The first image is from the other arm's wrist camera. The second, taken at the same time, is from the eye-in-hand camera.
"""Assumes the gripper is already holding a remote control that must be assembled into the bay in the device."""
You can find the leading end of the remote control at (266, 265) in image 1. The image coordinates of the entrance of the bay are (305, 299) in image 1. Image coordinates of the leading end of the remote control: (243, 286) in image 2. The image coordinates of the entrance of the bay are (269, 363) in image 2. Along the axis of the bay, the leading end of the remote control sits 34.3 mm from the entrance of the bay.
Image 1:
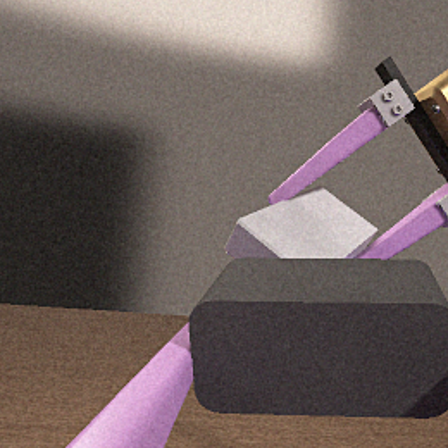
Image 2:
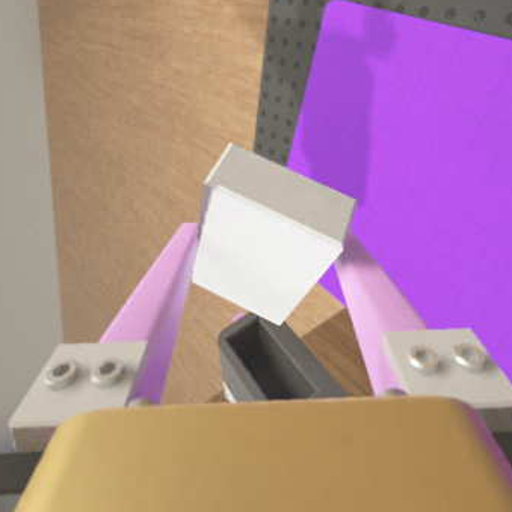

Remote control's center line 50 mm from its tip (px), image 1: (318, 232)
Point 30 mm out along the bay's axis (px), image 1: (311, 268)
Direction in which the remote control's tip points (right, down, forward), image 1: [-0.42, 0.25, -0.87]
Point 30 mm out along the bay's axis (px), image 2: (268, 324)
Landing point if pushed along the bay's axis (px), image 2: (246, 331)
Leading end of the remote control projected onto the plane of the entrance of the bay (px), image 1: (248, 299)

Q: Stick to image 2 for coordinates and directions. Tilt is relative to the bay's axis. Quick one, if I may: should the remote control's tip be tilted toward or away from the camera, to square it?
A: Toward

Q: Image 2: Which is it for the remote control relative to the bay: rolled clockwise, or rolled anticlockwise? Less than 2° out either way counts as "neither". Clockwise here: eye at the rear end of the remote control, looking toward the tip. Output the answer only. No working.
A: Anticlockwise

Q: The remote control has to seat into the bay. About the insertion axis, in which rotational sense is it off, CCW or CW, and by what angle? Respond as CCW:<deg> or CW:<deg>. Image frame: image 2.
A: CCW:32

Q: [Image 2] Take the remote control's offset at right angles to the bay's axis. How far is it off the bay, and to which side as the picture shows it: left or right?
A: 9.8 mm to the left

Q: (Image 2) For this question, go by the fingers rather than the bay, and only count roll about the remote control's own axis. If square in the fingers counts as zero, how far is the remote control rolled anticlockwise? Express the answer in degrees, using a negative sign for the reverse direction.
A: -25

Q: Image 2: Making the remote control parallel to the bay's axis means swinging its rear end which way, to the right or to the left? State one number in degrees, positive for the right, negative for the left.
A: -10

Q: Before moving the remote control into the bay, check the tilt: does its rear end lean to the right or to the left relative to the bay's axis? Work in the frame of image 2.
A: Right

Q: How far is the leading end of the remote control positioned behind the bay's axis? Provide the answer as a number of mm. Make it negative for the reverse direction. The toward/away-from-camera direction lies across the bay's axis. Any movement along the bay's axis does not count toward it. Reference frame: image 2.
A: 16.5

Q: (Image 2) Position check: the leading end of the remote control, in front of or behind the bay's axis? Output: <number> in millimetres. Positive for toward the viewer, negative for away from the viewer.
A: -16.5

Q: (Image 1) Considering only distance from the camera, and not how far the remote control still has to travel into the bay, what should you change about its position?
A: Move it closer to the camera

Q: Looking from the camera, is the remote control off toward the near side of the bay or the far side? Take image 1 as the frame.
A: Far side

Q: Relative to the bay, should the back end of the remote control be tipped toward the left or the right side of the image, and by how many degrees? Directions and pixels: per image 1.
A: Toward the left side, 20 degrees

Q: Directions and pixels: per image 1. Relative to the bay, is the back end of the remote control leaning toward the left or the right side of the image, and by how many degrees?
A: Toward the right side, 20 degrees
